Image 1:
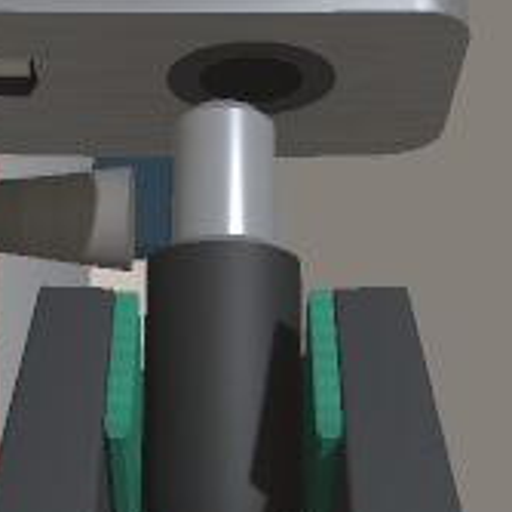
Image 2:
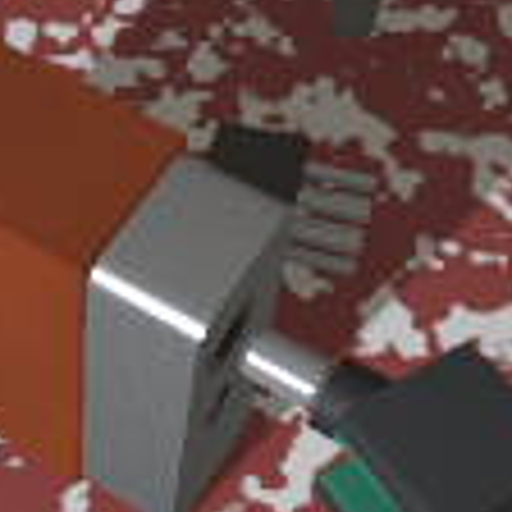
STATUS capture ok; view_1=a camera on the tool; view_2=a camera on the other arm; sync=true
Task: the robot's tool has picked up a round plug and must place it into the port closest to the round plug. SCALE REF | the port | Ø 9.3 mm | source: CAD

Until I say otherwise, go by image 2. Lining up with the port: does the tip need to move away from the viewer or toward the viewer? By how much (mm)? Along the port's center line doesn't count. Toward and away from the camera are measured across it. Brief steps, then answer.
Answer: Image 2: tip at (248, 347), port at (230, 337)
Image 1: tip at (224, 114), port at (251, 80)
Let g be the gap along the axis, d the offset away from image 2's camera, and s the offset downward in image 2
s ≈ 0.0 mm
In image 2 it looks 3.2 mm out along the axis: 0.98 g + 0.18 d = 3.2
In image 1 it looks -2.4 mm across the axis (right is positive): -0.88 d - 0.47 s = -2.4
Solving: g = 2.8 mm, d = 2.7 mm
Answer: Toward, 2.7 mm
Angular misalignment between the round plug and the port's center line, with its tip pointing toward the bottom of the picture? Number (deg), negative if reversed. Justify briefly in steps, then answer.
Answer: Tip at (248, 347)
10 mm back along its center line: (304, 377)
If it were straight, that would be at (304, 377)
The difference has a component of 0.0 px toward the top of the picture
At about 6.32 px/mm, that's 0.0 / 6.32 = 0.0 mm
Its tail end leans asin(0.0 / 10) = 0° that way
Answer: 0
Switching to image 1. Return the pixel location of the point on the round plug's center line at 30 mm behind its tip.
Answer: (222, 451)
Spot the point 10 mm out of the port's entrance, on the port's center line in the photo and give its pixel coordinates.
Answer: (252, 185)
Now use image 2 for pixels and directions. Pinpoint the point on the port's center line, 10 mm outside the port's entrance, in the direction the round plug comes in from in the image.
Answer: (286, 368)
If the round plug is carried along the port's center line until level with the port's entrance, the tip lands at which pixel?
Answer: (233, 338)
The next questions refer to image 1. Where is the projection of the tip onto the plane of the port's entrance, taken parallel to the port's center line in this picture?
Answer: (224, 86)
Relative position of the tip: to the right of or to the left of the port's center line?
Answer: Left
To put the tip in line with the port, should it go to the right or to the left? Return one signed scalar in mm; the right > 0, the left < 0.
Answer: +2.4
